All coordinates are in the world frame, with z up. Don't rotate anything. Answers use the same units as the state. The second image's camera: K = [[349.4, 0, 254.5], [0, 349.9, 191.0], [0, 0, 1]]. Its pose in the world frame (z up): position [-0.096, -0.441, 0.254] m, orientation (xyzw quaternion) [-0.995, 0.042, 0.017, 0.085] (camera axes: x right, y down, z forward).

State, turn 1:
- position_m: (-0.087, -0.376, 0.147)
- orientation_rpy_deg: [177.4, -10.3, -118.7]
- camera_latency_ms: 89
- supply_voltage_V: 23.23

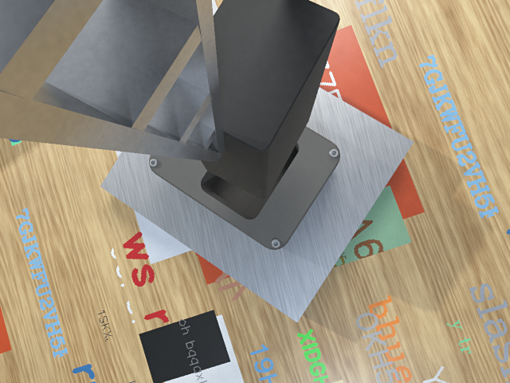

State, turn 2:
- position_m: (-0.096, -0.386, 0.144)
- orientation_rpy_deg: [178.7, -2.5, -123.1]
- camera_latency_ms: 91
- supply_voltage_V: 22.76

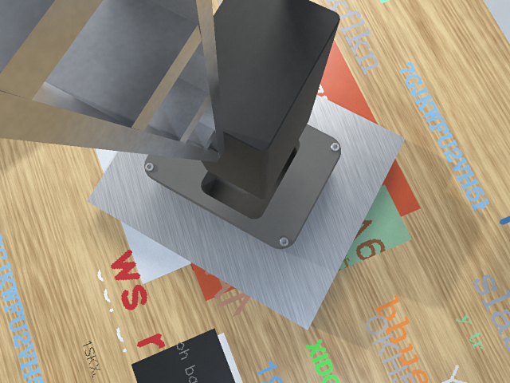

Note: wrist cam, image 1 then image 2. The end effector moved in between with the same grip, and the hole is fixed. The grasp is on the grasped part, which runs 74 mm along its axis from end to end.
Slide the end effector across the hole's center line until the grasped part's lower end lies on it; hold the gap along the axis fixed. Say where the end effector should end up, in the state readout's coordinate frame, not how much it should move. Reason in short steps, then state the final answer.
Now at (-0.096, -0.386, 0.144)
Move by (-0.006, -0.003, 0.000)
x: -0.096 - 0.006 = -0.102
y: -0.386 - 0.003 = -0.389
z: 0.144 + 0.000 = 0.144
Final answer: (-0.102, -0.389, 0.144)

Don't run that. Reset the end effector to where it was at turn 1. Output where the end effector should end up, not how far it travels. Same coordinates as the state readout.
(-0.087, -0.376, 0.147)
